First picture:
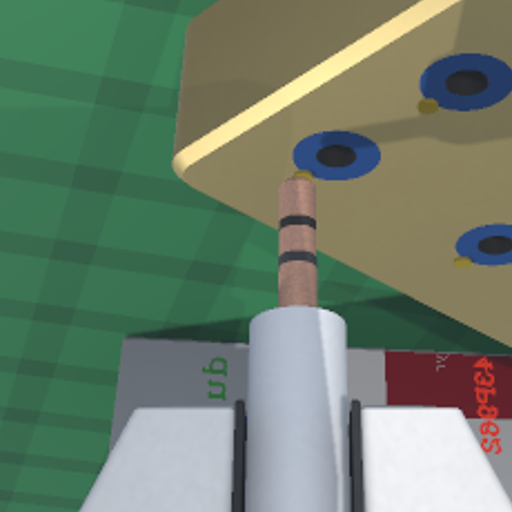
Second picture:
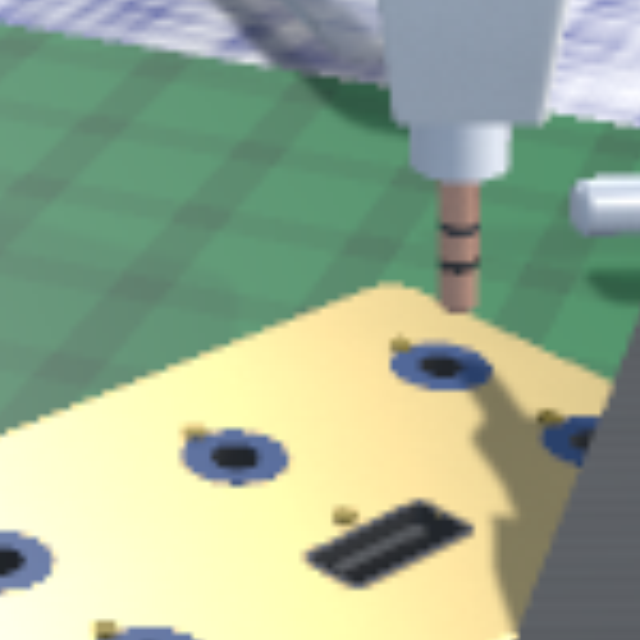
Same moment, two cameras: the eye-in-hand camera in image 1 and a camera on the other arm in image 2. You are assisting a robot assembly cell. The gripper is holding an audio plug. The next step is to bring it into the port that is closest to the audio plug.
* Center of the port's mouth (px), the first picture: (336, 156)
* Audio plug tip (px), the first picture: (297, 182)
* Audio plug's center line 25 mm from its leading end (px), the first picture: (297, 460)
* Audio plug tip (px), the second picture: (457, 307)
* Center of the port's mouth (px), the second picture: (441, 366)
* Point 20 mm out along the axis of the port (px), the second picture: (456, 155)
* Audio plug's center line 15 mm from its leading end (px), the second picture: (459, 151)
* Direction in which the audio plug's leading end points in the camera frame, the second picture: [0.01, 0.94, 0.33]
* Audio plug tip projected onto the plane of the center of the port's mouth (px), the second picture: (454, 347)
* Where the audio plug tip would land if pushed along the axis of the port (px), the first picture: (298, 148)
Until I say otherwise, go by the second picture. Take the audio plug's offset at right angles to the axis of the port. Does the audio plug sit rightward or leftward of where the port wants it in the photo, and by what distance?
Rightward, 1.0 mm
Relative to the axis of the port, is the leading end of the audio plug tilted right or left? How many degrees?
Right, 3°
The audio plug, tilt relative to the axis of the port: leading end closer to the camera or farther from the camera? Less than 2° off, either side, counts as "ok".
ok
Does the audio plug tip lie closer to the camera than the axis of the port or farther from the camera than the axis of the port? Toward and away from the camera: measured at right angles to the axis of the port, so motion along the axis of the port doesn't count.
Farther
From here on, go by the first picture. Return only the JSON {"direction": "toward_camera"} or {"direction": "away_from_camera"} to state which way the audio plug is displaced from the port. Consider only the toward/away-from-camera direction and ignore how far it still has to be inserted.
{"direction": "toward_camera"}
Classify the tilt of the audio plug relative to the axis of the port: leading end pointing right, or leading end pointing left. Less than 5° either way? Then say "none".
none
